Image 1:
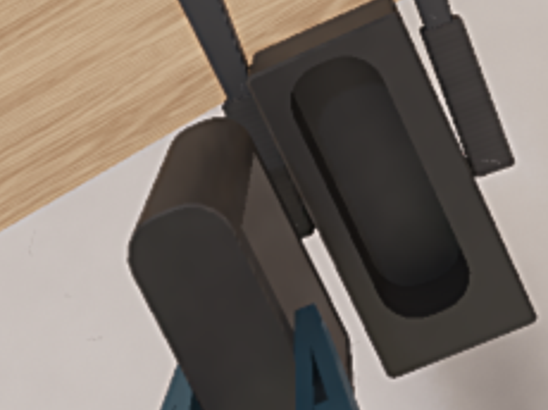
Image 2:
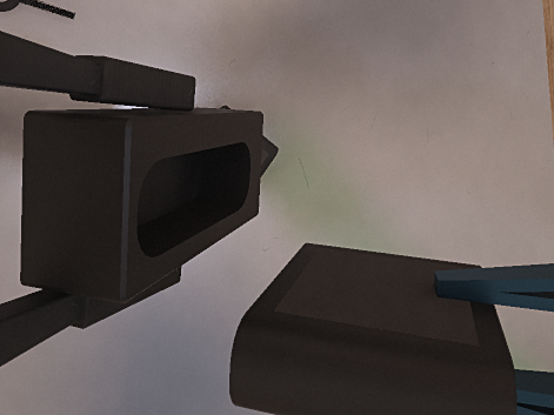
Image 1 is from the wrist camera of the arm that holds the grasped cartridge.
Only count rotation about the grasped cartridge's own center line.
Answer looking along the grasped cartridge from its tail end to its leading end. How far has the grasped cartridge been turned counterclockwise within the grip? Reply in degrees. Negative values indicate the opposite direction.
0
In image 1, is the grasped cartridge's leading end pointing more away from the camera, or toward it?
away
